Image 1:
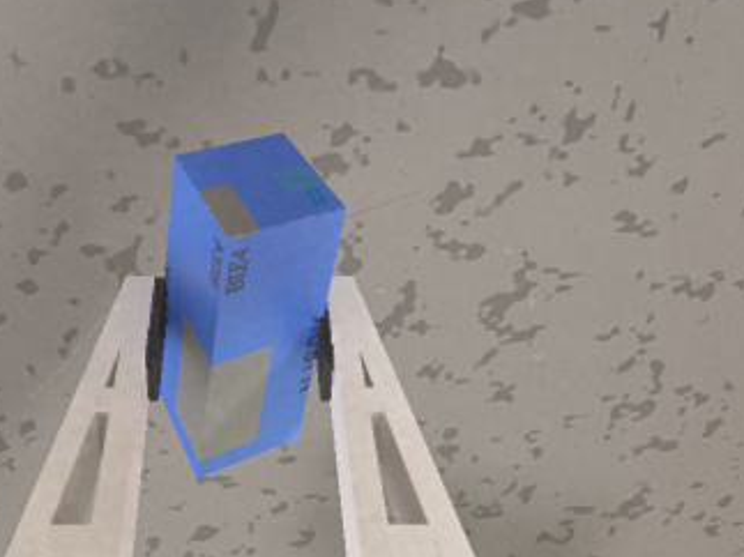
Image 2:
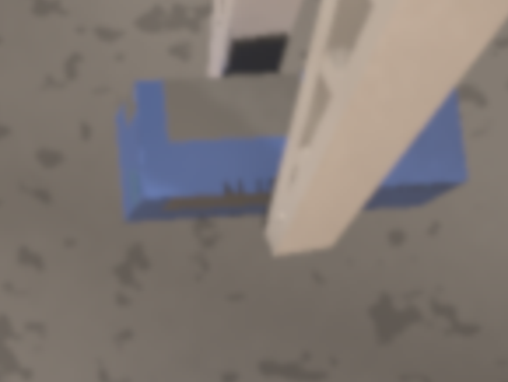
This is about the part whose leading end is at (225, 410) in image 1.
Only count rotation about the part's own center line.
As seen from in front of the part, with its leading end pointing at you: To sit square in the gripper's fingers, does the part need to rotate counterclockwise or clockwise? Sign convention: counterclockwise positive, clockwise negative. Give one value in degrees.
26
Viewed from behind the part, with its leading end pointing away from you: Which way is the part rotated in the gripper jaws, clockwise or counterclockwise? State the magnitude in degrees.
26 degrees counterclockwise
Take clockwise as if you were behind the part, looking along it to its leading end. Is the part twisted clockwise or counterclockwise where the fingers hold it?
counterclockwise
